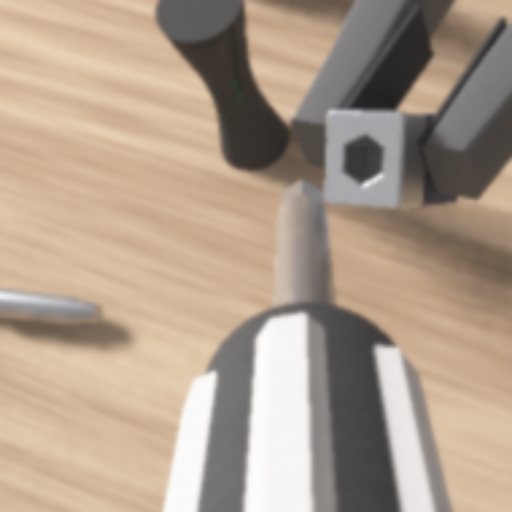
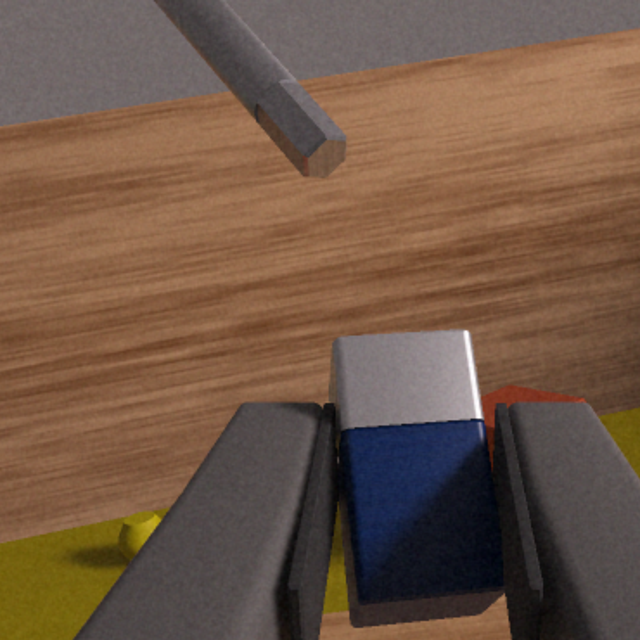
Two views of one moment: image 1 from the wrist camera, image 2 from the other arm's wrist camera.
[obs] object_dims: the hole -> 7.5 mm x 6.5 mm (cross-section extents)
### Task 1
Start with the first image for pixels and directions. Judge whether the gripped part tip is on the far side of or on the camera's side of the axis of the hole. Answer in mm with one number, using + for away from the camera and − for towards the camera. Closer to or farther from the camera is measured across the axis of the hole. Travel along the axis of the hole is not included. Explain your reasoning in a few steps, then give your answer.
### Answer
The first image: tip at (301, 203), hole at (362, 160)
The second image: tip at (327, 159), hole at (395, 362)
Let g be the gap along the axis, d the offset away from the first image's camera, and s the offset downward in the first image
s ≈ 5.4 mm
In the first image it looks 8.3 mm out along the axis: 0.43 g + 0.9 d - 0.02 s = 8.3
In the second image it looks 23.3 mm out along the axis: 0.92 g - 0.1 d - 0.38 s = 23.3
Solving: g = 27.2 mm, d = -3.6 mm
Answer: -3.6
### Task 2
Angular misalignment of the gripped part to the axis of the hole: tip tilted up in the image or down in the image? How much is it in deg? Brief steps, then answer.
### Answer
Tip at (301, 203)
50 mm back along its center line: (304, 307)
If it were straight, that would be at (82, 223)
The difference has a component of 95.2 px down in the image
At about 9.76 px/mm, that's 95.2 / 9.76 = 9.8 mm
Its back end leans asin(9.8 / 50) = 11° that way, so its tip points up in the image
Answer: Up, 11°
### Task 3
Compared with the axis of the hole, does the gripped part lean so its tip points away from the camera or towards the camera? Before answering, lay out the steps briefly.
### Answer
Tip at (301, 203)
50 mm back along its center line: (304, 307)
If it were straight, that would be at (82, 223)
The difference has a component of 182.5 px towards the camera
At about 8.09 px/mm, that's 182.5 / 8.09 = 22.6 mm
Its back end leans asin(22.6 / 50) = 27° that way, so its tip points away from the camera
Answer: Away
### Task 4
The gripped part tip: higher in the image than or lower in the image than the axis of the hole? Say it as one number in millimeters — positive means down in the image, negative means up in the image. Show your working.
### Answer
Tip at (301, 203), hole at (362, 160)
Gap along the axis ≈ 27.3 mm
Pushed straight in, it lands at (386, 196)
Its miss has a component of 37.6 px down in the image
Scale that way ≈ 6.9 px/mm
Offset = 37.6 / 6.9 = 5.4 mm
Answer: 5.4
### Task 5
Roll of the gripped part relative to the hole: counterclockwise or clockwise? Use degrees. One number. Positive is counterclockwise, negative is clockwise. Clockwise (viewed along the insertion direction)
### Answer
2
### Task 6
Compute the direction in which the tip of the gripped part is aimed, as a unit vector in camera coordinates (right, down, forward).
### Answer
[0.00, -0.45, 0.89]
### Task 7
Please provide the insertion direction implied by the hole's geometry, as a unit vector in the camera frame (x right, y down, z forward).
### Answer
[0.47, -0.27, 0.84]
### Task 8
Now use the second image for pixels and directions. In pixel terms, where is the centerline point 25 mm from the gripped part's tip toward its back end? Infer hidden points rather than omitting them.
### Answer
(213, 29)
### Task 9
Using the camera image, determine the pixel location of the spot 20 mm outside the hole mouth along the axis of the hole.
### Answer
(374, 186)
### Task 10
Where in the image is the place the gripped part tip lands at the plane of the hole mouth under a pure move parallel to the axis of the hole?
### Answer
(350, 384)
